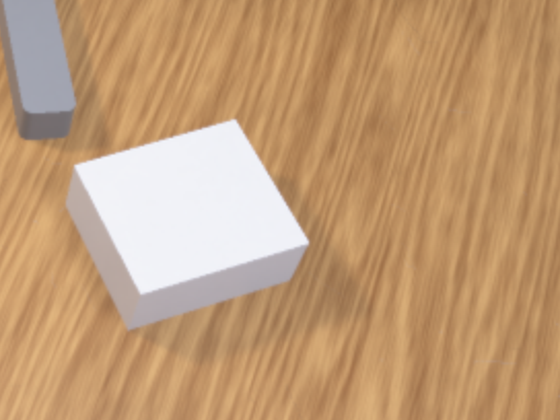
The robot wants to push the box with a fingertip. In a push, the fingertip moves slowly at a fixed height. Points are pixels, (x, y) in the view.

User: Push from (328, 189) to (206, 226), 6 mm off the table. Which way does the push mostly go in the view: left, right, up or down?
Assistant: left

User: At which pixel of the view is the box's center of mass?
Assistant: (182, 223)

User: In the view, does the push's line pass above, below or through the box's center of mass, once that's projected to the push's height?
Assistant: Through it

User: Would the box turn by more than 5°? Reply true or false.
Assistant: false
